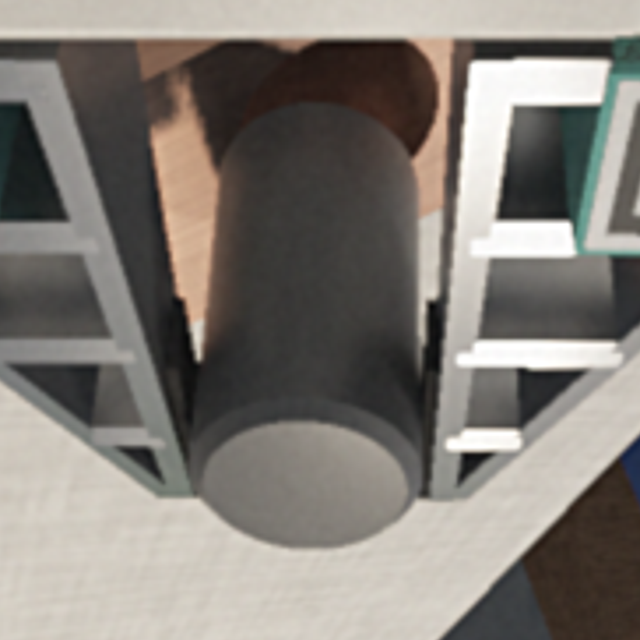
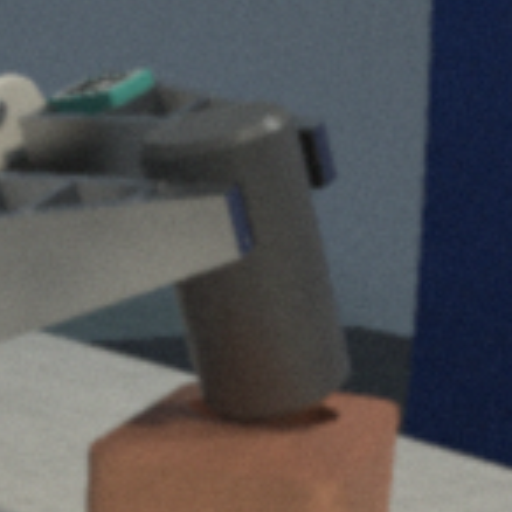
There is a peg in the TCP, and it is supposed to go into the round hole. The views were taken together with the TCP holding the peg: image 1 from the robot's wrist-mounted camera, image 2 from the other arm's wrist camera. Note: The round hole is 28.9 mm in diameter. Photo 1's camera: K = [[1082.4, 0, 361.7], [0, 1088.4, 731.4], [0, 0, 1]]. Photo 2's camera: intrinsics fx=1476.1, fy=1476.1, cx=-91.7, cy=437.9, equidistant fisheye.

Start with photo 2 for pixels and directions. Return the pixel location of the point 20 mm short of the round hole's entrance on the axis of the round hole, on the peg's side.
(271, 304)
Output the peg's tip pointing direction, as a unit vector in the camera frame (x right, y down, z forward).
[0.30, 0.89, 0.35]
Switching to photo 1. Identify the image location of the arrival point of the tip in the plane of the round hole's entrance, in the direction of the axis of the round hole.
(309, 162)
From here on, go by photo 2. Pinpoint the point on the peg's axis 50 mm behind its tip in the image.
(214, 132)
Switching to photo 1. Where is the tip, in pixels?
(319, 189)
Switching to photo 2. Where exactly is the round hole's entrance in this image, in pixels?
(264, 409)
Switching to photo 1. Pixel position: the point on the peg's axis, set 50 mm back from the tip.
(305, 479)
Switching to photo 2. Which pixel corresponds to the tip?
(278, 391)
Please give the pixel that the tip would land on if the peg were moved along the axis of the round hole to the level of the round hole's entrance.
(276, 416)
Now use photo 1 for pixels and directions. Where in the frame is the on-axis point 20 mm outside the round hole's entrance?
(384, 243)
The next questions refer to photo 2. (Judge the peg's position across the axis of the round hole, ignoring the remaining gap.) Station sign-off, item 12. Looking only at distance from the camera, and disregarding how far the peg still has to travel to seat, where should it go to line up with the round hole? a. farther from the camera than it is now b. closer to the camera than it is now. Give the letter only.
a
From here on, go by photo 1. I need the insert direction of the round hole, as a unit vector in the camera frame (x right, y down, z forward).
[-0.30, -0.92, 0.26]
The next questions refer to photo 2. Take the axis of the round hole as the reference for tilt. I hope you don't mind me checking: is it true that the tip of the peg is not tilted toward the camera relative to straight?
Yes
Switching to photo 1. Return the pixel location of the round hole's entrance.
(340, 127)
